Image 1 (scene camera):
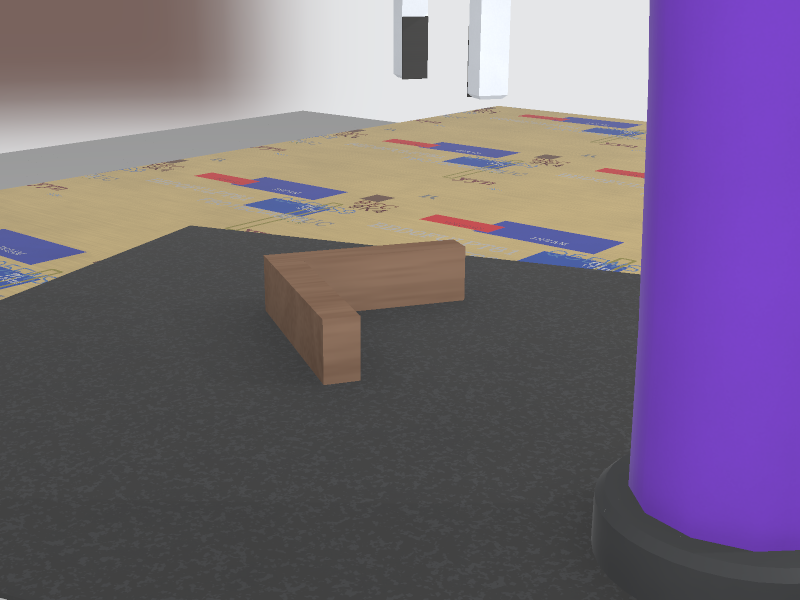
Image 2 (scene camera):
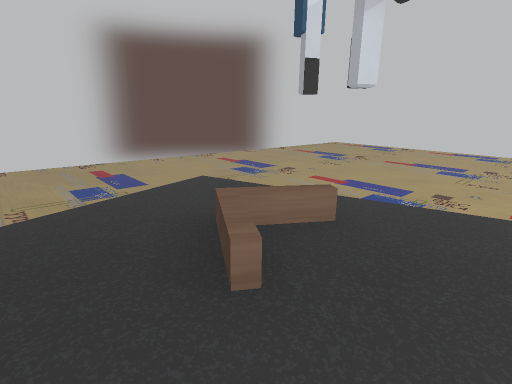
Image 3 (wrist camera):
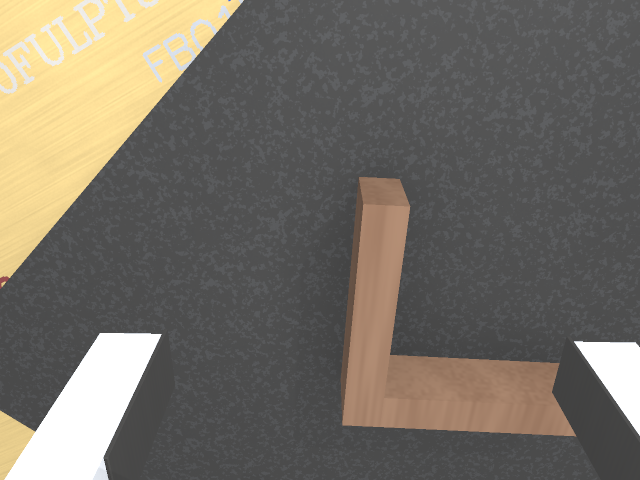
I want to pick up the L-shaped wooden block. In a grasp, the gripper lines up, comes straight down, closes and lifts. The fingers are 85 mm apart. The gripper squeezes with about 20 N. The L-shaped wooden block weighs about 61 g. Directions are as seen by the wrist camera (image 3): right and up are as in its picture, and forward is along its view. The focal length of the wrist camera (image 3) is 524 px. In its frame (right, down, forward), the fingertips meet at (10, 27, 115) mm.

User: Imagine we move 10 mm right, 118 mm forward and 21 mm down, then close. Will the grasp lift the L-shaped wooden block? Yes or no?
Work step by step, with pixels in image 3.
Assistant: Open fingertips: (269, 345) and (460, 348)
Their height above the table: 15 mm
Way in: clear.
The fingers overlap it by 15 mm from their tips.
Width at the pads: 16 mm
Once gripped, the pads press on it head-on.
Weight: about 61 g
Center of mass: (424, 350), 26 mm horizontally from the middle of where it's gripped
The pads can hold that.
Answer: Yes

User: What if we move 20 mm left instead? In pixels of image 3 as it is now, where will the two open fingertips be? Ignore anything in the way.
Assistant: (82, 357) and (469, 364)

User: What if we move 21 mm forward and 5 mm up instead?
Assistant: (195, 320) and (521, 326)
